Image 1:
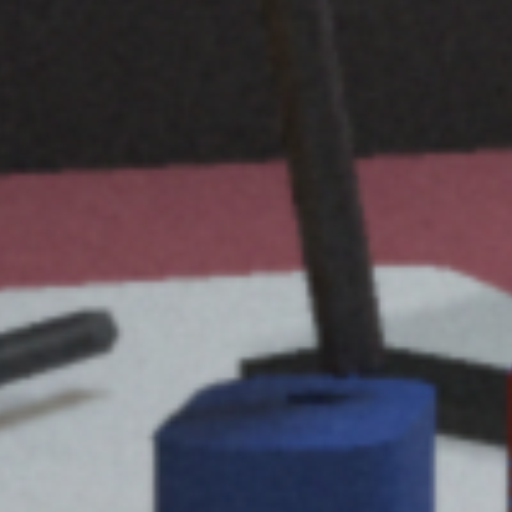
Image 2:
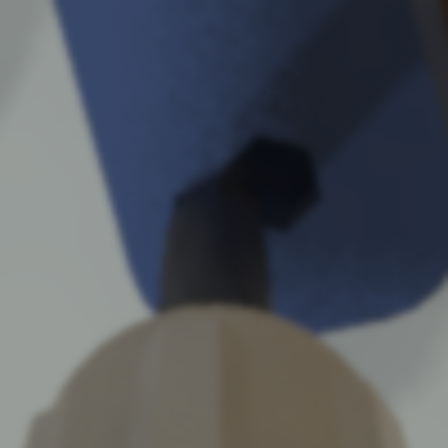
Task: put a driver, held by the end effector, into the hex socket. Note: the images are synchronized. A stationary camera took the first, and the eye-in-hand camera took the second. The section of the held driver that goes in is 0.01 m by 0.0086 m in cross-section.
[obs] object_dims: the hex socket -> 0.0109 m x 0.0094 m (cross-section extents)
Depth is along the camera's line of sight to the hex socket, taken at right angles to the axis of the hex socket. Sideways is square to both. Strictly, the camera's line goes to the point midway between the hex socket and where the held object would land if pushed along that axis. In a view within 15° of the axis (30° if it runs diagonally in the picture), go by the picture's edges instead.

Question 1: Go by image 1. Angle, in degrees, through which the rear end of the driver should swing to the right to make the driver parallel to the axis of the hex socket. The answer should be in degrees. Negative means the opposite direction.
9
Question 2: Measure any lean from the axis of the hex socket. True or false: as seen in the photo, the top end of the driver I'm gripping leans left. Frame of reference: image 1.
True
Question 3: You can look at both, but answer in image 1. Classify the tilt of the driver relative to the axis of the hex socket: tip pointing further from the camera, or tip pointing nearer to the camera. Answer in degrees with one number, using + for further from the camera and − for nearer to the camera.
-2
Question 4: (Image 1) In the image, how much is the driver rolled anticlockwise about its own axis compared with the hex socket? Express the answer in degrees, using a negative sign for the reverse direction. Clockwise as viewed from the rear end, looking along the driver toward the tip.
-16
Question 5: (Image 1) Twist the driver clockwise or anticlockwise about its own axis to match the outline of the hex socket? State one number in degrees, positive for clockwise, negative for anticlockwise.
-16
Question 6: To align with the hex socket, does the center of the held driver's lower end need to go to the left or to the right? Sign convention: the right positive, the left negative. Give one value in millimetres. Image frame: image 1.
-6.0
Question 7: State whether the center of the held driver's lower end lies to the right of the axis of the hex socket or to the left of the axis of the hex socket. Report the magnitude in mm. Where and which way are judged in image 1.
6.0 mm right
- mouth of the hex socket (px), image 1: [315, 398]
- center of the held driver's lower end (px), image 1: [355, 372]
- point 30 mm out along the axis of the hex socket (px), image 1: [312, 199]
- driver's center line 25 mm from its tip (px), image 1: [328, 208]
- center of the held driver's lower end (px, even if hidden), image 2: [215, 220]
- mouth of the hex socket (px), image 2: [271, 183]
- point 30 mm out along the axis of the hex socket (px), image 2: [230, 270]
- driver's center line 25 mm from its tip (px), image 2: [215, 286]
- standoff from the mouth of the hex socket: 3.8 mm
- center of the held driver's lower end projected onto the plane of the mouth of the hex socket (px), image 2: [220, 210]
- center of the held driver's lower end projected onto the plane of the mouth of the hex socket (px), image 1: [355, 396]
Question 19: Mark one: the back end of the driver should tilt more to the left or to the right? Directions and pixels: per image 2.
left
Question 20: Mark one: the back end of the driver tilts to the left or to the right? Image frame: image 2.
right
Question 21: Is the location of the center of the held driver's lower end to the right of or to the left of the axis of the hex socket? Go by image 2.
left
